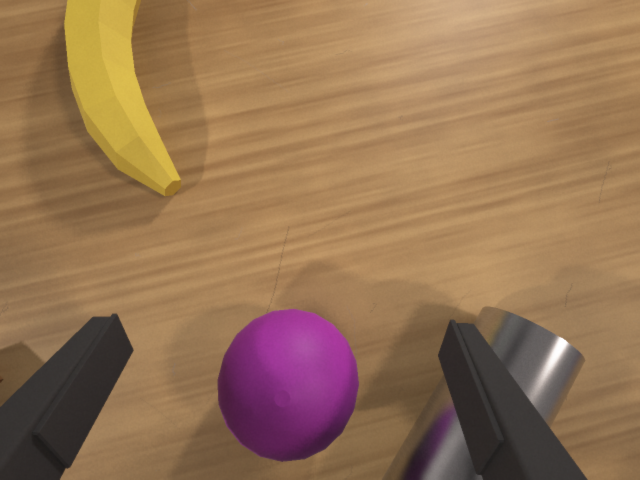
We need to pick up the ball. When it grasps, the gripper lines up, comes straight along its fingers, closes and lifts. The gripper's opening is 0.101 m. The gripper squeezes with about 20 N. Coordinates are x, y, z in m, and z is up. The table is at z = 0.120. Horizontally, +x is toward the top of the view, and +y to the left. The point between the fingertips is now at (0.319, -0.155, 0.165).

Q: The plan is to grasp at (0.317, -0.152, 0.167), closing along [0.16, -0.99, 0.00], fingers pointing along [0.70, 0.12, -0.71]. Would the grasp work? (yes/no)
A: no
